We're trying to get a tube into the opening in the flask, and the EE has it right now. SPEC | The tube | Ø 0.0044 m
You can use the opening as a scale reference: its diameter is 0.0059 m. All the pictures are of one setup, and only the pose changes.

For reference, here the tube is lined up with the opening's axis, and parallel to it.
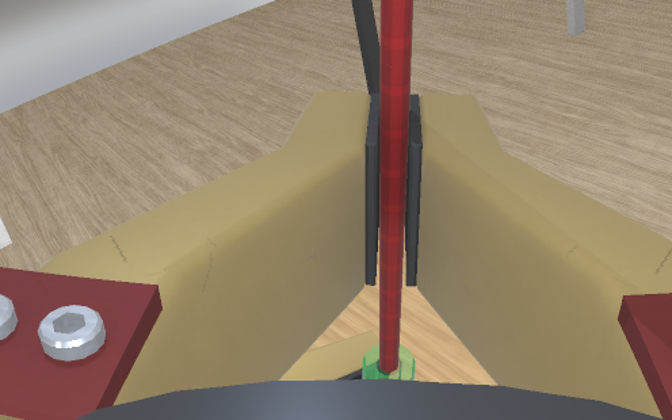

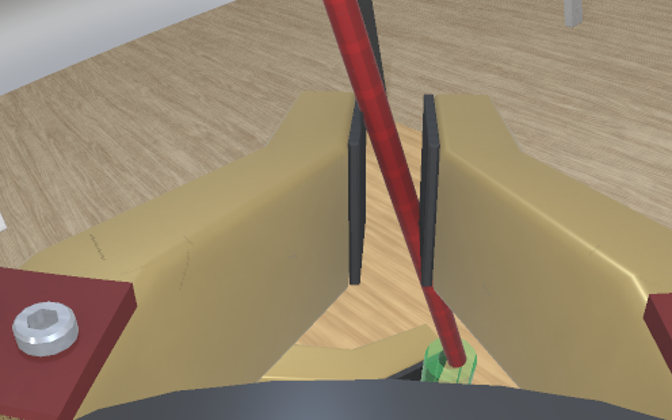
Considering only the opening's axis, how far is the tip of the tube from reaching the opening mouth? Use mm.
1.2 mm

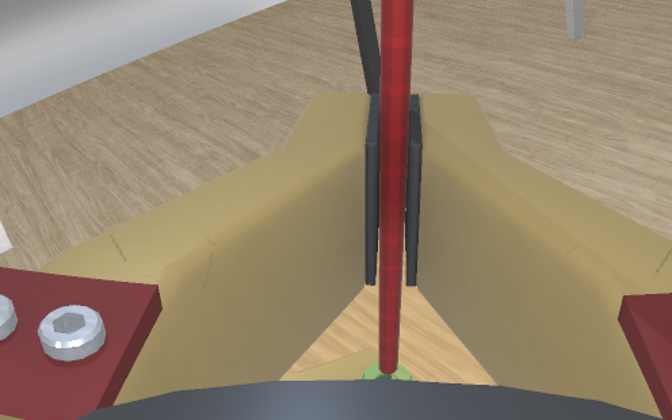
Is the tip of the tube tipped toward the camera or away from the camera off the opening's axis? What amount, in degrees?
Toward, 0.2 degrees
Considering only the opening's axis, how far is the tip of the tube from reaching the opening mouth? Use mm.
8.4 mm

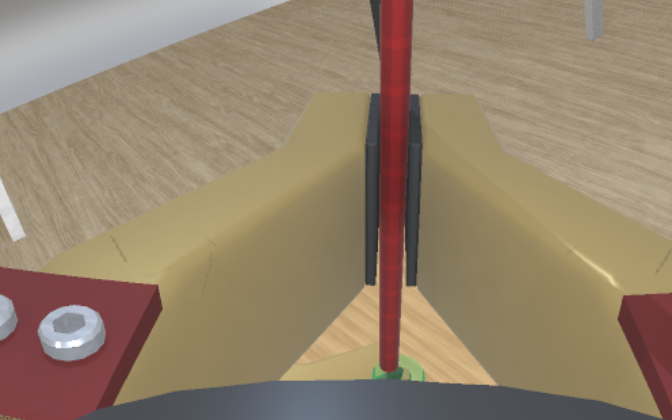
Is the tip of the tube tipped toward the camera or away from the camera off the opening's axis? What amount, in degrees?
0.0 degrees
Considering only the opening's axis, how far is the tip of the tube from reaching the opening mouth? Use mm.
1.1 mm

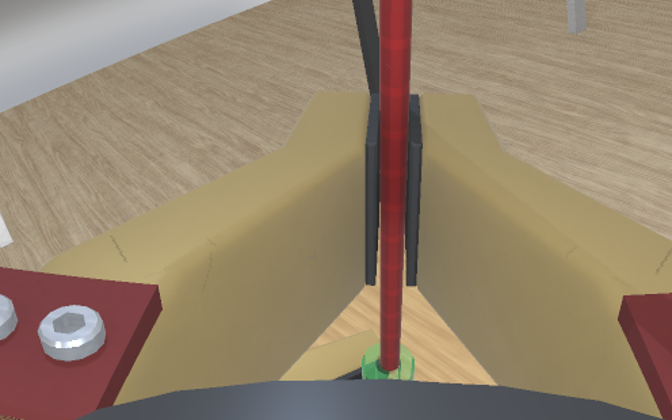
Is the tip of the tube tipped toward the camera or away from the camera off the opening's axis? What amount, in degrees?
Away, 0.2 degrees
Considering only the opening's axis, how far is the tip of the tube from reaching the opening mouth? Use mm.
0.2 mm

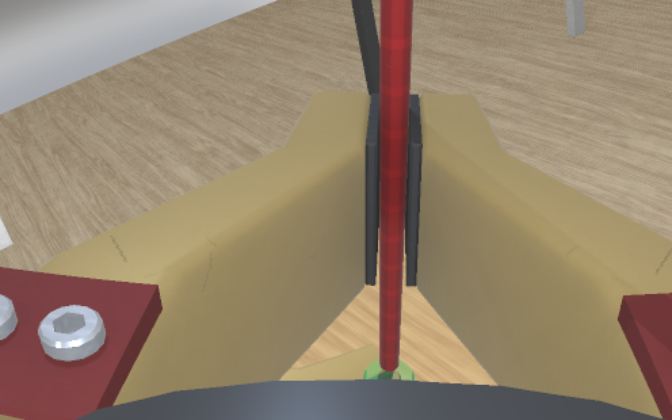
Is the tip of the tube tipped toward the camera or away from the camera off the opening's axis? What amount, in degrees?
Away, 0.2 degrees
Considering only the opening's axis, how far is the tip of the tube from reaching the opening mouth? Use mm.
6.9 mm

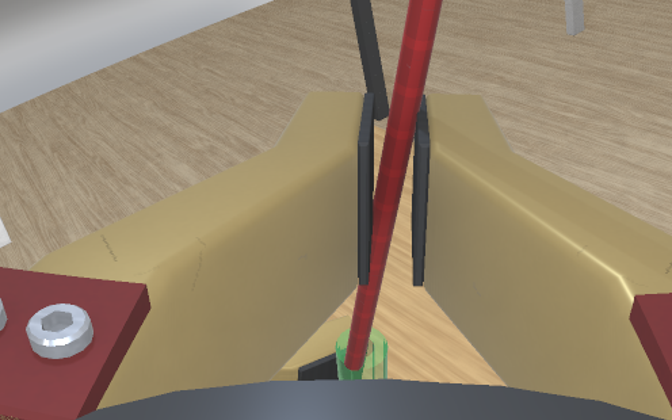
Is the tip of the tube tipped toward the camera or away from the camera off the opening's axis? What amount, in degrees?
Away, 0.5 degrees
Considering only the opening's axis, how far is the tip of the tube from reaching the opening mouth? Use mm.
0.4 mm
